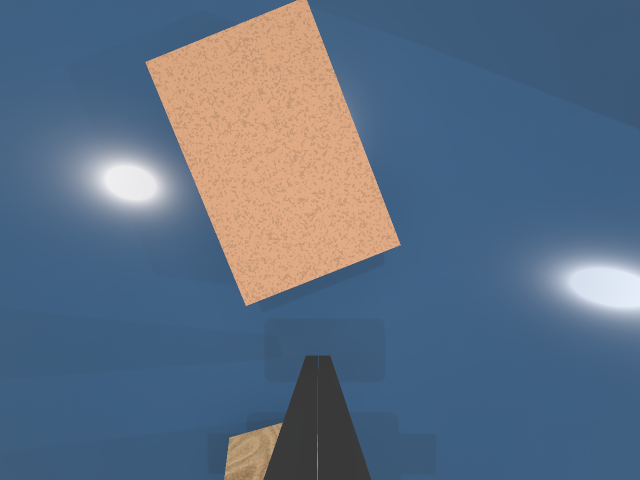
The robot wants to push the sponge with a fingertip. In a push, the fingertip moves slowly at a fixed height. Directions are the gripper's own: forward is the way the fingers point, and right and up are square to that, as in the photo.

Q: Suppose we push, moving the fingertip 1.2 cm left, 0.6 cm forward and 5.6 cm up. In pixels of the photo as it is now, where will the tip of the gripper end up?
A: (293, 247)

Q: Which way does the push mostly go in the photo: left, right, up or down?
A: up

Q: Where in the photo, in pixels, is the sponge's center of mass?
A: (280, 164)

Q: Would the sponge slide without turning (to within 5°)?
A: Yes.
